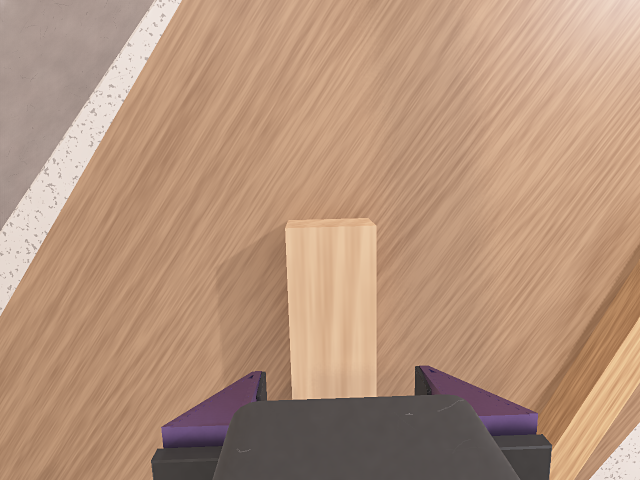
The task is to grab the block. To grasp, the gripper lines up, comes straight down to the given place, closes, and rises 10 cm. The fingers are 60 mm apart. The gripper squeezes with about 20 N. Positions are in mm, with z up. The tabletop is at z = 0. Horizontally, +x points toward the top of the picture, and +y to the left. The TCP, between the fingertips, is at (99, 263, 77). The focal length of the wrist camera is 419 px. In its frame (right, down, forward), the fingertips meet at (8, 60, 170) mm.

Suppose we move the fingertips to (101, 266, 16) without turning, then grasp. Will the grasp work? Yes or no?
Yes
